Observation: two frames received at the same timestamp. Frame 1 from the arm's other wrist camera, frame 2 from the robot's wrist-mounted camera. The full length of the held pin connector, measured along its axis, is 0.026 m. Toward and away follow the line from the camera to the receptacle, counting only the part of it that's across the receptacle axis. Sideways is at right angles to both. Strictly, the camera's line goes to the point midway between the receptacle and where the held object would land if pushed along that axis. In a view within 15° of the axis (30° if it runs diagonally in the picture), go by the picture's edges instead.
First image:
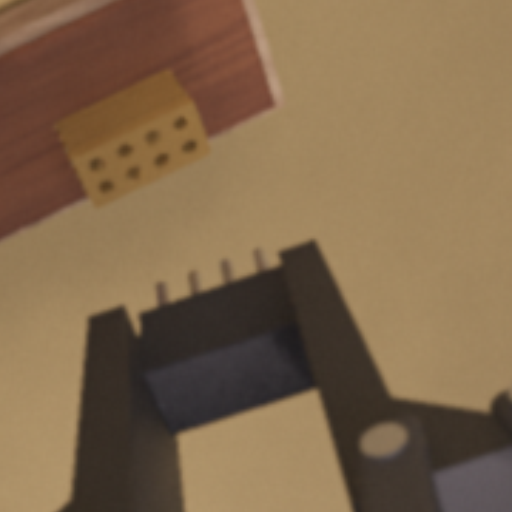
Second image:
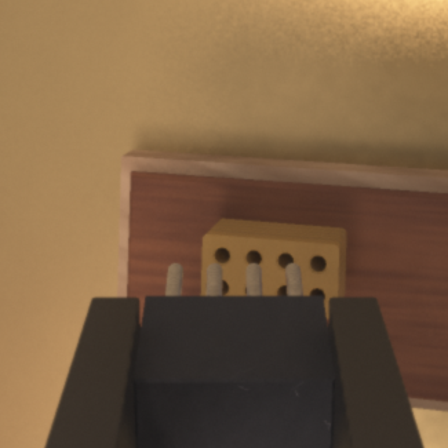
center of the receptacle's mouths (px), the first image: (143, 156)
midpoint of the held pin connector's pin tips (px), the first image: (215, 284)
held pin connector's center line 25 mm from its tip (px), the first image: (232, 376)
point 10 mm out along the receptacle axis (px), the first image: (164, 190)
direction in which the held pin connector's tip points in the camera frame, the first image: [0.00, -0.47, 0.88]
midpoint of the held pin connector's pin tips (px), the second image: (234, 287)
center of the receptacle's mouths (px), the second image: (269, 276)
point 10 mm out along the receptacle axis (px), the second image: (257, 294)
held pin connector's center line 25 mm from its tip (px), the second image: (234, 417)
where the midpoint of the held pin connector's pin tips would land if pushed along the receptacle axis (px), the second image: (270, 237)
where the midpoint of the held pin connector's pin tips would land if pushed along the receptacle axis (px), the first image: (154, 183)

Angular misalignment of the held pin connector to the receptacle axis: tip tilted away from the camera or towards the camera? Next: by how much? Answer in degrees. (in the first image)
away, 18°

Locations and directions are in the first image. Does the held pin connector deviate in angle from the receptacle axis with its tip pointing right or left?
right

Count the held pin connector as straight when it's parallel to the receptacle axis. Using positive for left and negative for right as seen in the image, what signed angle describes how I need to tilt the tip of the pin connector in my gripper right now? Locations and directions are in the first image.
10°

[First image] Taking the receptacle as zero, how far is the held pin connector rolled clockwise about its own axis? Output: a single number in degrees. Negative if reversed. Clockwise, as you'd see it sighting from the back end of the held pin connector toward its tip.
0

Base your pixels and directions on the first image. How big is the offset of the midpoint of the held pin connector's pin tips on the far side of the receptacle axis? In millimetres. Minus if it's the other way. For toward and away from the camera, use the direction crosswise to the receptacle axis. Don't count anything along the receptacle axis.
6.0

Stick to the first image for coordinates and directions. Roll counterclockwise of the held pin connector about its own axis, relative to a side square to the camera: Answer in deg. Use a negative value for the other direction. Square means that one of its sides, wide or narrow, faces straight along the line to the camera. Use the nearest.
9

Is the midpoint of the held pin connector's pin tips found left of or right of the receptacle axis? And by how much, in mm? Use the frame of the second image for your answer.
right, 0.3 mm

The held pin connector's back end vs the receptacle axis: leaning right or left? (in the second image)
right

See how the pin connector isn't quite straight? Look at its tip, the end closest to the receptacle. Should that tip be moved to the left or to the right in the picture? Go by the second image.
Right
